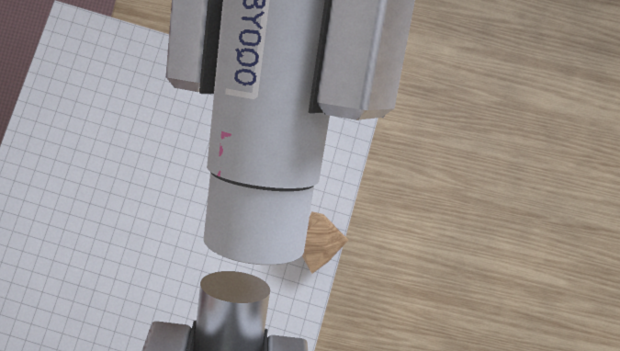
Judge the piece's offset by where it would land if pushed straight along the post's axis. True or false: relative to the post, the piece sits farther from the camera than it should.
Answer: False
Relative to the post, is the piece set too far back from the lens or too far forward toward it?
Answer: Too far forward toward the lens, 5 mm.
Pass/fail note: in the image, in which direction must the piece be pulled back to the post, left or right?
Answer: Left
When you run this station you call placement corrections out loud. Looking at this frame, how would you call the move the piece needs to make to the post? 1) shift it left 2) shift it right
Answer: 1
